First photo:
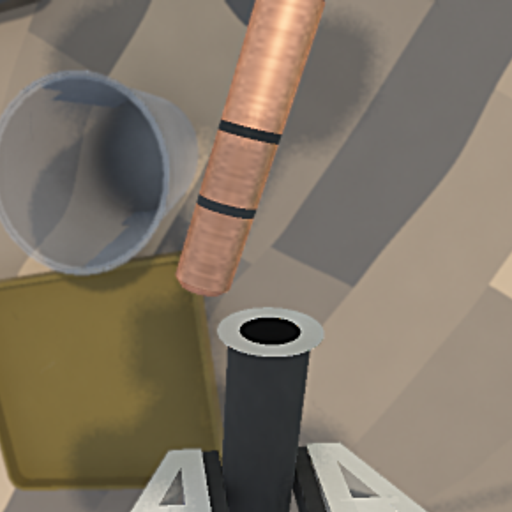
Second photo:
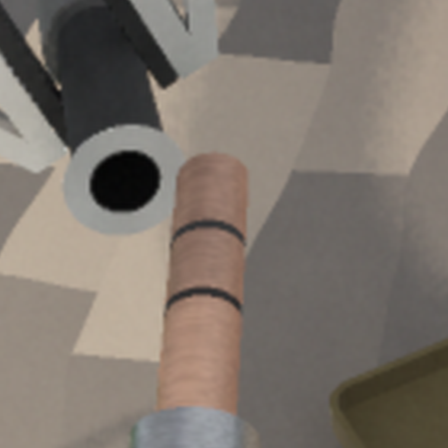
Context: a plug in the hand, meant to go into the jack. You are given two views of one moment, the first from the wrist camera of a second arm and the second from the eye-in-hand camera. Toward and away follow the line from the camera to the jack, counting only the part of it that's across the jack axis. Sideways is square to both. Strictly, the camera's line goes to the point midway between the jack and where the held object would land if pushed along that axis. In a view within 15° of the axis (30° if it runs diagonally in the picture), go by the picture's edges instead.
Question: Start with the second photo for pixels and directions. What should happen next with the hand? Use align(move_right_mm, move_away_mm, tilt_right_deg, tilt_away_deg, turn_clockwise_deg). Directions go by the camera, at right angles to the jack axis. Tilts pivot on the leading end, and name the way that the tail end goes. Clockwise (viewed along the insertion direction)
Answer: align(-7.9, 1.4, 14, -12, 0)
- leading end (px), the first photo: (200, 289)
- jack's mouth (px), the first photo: (269, 330)
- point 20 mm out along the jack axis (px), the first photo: (285, 151)
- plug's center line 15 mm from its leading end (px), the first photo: (243, 151)
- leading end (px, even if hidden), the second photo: (212, 171)
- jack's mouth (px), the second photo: (124, 182)
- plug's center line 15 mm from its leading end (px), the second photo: (203, 297)
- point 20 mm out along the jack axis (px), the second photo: (149, 300)
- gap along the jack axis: 5.3 mm
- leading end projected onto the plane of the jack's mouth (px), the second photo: (203, 143)
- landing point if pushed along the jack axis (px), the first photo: (199, 330)
